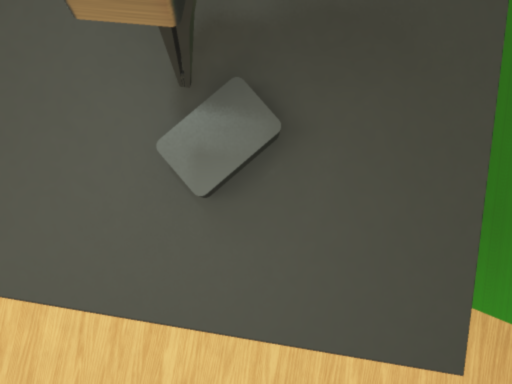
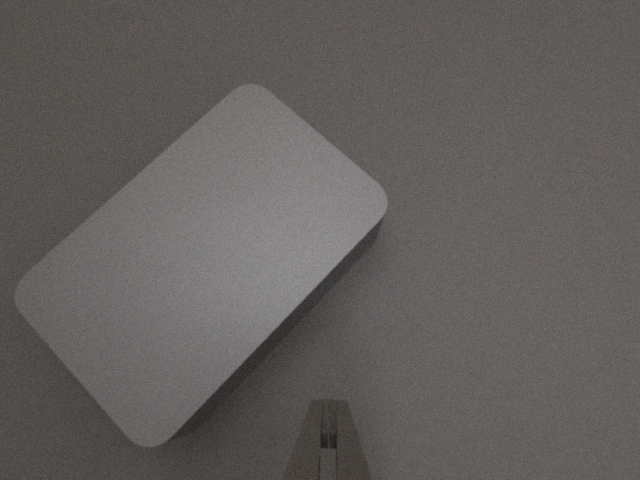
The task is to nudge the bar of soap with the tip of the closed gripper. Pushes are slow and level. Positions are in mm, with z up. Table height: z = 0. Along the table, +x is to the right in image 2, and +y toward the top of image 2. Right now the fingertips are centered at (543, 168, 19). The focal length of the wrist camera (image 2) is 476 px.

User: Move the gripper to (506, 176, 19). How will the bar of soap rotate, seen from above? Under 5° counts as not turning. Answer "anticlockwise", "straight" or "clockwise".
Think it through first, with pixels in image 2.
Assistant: The push goes from (329, 406) to (186, 370).
In image 2, it goes mostly left.
The center of mass is at (216, 258). Projected to the push's height, it's at (211, 252).
The push's line passes below the center of mass.
Pushing left, below the center of mass, turns it clockwise.
Answer: clockwise
